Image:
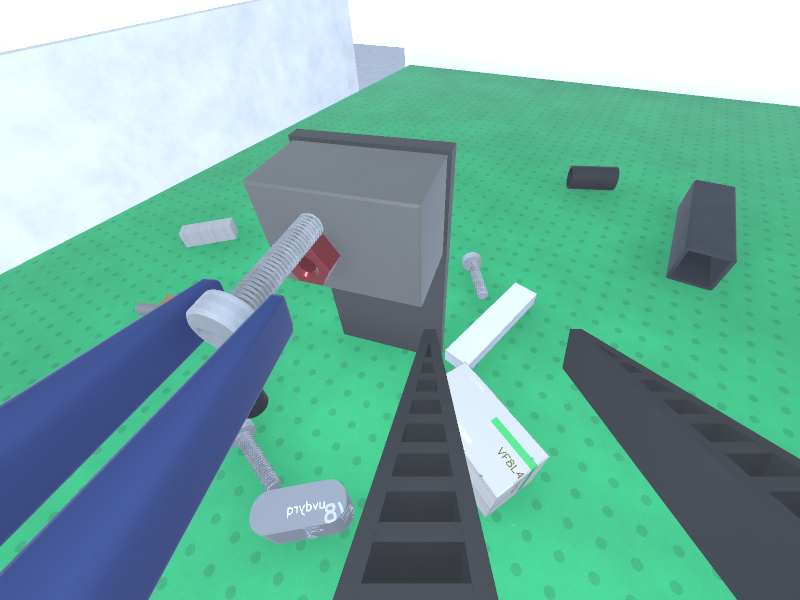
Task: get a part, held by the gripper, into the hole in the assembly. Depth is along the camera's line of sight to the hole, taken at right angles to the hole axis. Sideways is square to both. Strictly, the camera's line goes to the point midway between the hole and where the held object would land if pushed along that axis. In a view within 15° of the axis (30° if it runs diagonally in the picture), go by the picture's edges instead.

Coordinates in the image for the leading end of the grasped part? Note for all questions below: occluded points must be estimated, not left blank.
(311, 224)

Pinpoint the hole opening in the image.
(305, 266)

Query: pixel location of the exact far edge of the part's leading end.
(306, 230)

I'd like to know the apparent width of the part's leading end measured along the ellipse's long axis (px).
28

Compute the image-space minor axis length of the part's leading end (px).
17

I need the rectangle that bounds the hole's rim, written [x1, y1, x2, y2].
[295, 258, 314, 275]

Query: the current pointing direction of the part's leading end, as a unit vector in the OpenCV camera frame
[0.32, -0.71, 0.63]

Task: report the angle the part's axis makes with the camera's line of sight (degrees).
48

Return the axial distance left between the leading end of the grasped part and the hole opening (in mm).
9.5

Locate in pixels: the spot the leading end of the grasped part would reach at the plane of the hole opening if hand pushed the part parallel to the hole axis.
(326, 206)

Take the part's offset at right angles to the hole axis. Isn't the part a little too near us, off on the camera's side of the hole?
Yes
